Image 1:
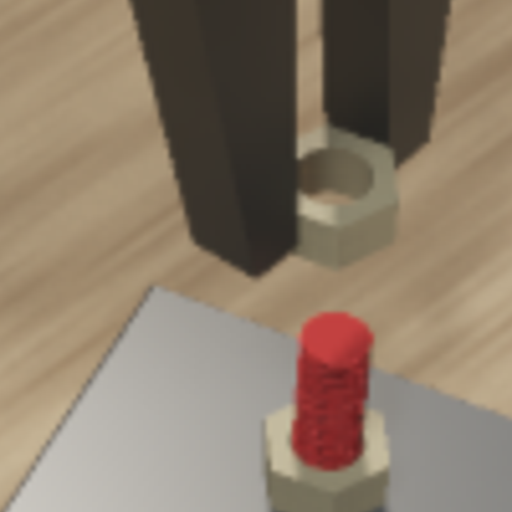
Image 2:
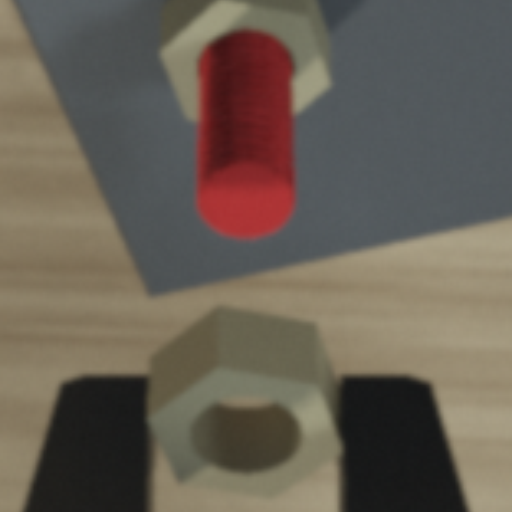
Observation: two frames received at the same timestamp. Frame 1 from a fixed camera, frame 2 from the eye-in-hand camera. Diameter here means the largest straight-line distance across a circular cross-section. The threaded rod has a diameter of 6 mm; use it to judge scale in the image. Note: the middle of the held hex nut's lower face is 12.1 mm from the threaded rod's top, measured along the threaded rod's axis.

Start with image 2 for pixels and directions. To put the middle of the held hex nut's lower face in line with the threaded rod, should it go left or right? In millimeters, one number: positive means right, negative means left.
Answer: 0.0
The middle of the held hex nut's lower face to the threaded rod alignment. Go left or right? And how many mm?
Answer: 0.0 mm
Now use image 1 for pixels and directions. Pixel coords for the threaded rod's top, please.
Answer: [336, 337]
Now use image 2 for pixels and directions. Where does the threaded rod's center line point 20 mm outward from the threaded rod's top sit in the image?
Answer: [245, 452]
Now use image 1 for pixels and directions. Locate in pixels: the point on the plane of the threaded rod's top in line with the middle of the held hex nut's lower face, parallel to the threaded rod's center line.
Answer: [320, 326]
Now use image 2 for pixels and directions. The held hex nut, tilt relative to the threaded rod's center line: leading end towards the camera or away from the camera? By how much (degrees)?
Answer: 0 deg
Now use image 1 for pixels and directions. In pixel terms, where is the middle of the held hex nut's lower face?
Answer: [329, 221]
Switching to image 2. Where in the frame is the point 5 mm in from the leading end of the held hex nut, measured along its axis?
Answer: [246, 434]
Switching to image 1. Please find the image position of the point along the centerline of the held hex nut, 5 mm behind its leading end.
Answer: [333, 177]
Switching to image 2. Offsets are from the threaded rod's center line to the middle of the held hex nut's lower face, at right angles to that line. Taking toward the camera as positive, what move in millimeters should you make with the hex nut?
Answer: 1.7 mm
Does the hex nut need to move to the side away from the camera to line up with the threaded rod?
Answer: No
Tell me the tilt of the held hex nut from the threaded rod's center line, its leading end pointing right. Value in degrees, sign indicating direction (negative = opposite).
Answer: 0
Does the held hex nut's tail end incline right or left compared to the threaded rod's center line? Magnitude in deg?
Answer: 0 deg
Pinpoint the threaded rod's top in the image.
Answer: [245, 203]
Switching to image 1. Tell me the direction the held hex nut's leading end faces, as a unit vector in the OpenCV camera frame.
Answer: [0.02, 0.69, 0.72]
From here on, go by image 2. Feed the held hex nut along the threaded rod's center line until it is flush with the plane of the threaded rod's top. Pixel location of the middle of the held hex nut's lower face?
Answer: [246, 224]
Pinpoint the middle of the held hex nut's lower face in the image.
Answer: [246, 369]
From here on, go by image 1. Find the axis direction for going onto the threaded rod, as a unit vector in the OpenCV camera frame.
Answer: [0.02, 0.69, 0.72]
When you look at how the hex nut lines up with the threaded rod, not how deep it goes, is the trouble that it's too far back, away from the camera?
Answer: Yes
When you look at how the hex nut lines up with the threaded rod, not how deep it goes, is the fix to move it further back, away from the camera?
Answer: No
